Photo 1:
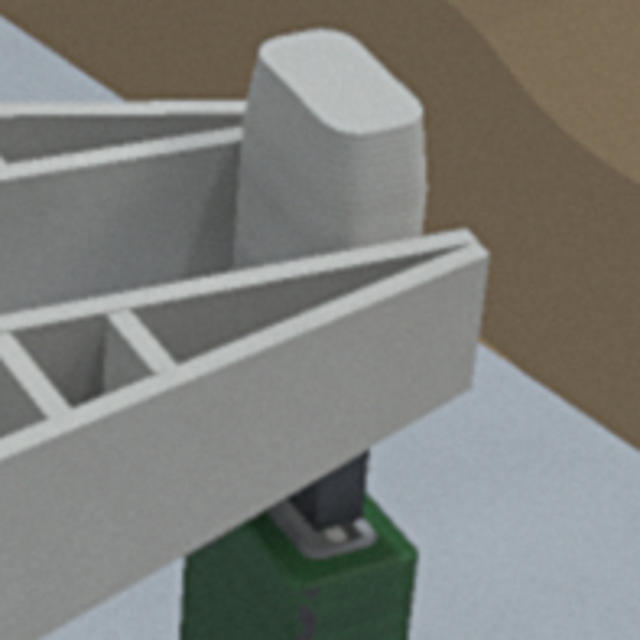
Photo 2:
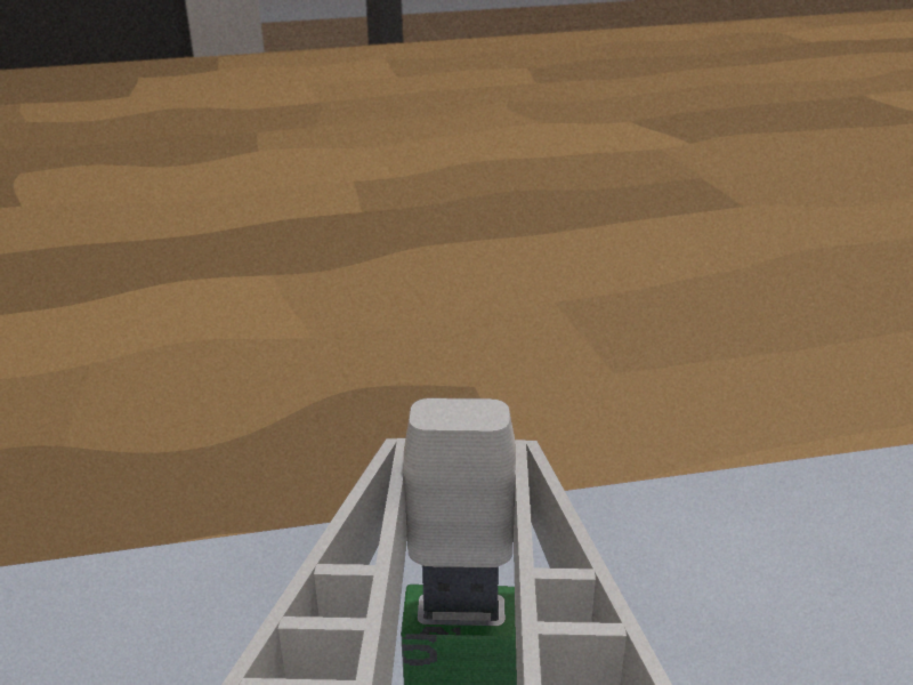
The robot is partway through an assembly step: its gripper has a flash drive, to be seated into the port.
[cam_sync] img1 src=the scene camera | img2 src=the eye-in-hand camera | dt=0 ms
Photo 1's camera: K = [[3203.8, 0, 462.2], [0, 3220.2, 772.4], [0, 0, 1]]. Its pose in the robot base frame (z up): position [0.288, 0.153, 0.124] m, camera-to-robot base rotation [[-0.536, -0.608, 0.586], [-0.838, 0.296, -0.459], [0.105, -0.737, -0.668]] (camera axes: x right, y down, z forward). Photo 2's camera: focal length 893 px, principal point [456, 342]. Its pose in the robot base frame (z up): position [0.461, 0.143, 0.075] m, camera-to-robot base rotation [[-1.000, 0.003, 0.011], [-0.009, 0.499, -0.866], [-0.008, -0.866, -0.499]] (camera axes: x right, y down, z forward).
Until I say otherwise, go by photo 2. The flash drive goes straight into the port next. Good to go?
Yes. It's lined up and straight, so guide it straight in.
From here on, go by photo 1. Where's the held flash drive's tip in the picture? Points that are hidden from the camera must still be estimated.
[303, 486]
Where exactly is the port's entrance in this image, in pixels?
[303, 501]
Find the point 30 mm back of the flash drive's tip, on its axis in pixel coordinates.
[332, 166]
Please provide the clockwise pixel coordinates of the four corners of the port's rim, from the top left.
[242, 466], [292, 452], [365, 537], [314, 552]
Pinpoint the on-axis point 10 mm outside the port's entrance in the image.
[312, 401]
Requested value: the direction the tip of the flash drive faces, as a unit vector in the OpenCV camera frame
[-0.11, 0.74, 0.67]
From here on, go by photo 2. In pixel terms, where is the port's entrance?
[461, 609]
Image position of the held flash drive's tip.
[461, 602]
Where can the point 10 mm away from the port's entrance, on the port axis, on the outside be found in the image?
[461, 564]
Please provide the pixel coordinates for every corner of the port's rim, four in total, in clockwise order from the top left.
[425, 597], [498, 599], [498, 621], [423, 619]
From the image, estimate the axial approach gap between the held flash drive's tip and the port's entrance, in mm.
2 mm
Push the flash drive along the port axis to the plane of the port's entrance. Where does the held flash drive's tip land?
[461, 609]
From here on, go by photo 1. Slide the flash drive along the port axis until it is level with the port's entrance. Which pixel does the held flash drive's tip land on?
[302, 501]
